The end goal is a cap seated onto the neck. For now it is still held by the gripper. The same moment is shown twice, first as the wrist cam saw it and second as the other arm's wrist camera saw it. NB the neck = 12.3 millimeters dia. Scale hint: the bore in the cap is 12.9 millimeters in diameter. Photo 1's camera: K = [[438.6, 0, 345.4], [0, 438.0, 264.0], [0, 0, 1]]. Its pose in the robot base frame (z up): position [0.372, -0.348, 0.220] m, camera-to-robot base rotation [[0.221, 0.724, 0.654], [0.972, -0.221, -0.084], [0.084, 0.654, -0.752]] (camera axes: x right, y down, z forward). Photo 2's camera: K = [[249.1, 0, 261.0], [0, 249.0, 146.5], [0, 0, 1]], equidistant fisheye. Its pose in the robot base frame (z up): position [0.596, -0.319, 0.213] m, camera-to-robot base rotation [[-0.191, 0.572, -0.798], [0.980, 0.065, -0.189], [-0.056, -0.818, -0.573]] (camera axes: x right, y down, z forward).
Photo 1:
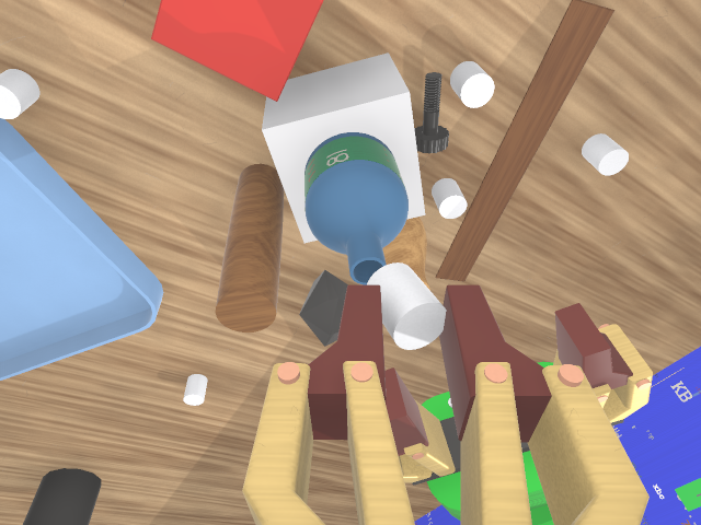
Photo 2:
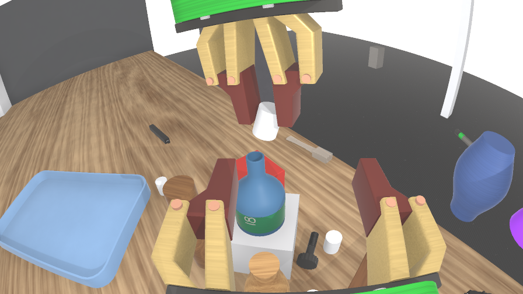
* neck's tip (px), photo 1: (368, 271)
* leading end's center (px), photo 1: (389, 284)
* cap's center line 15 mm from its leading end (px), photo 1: (413, 316)
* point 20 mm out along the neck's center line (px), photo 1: (376, 317)
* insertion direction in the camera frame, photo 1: [-0.08, -0.65, 0.75]
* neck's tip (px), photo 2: (255, 156)
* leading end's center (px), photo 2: (264, 133)
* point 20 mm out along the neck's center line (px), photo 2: (252, 130)
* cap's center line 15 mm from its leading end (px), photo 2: (269, 113)
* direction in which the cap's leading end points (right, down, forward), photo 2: [-0.23, 0.79, 0.57]
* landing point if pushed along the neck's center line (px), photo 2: (265, 151)
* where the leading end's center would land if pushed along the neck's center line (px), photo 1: (382, 254)
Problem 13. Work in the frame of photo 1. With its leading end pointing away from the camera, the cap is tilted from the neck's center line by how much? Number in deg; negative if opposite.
3
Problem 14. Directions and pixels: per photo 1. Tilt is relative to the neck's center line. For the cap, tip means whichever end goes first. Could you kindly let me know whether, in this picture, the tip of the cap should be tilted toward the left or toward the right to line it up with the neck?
The tip should be tilted toward the right.
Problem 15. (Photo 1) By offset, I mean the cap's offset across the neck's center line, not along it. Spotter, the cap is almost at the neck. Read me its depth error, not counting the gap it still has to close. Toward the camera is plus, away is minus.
+6.3 mm
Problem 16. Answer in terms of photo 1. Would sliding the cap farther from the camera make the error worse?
No
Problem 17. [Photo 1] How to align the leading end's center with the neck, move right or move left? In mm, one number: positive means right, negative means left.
-5.6
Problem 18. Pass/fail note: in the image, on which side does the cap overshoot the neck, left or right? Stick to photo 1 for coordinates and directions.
Right
